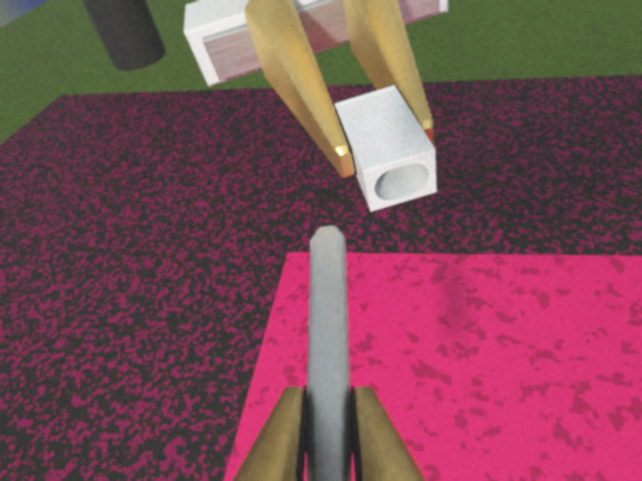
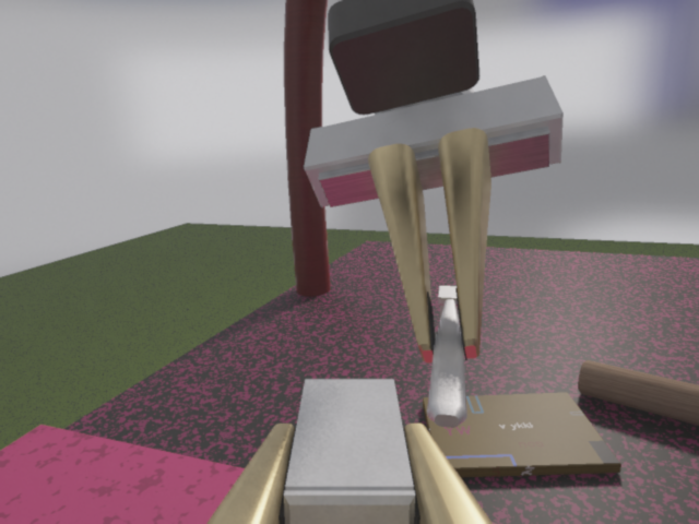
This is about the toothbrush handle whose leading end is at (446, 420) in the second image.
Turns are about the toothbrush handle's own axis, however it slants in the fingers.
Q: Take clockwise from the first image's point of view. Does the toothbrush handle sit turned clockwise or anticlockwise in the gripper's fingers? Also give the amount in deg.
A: Anticlockwise, 11°

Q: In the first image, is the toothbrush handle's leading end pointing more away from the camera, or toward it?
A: Away

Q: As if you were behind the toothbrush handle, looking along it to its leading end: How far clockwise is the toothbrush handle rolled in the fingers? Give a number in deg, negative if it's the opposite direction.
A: -11

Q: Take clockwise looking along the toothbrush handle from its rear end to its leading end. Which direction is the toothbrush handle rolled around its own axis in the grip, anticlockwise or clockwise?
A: Anticlockwise

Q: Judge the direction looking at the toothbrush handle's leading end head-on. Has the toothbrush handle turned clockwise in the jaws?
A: Yes
